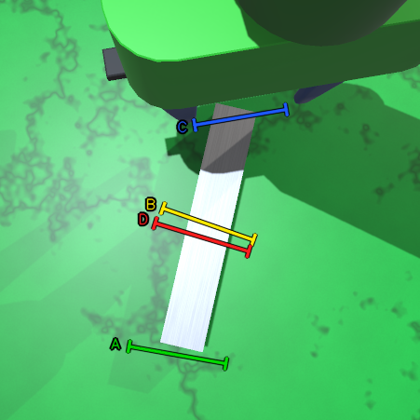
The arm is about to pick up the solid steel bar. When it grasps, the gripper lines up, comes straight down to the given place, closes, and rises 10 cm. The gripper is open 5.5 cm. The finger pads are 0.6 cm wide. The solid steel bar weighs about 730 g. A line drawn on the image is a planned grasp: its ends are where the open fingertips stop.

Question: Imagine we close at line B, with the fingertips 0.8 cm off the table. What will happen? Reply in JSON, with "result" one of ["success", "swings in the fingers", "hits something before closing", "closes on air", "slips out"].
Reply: {"result": "success"}
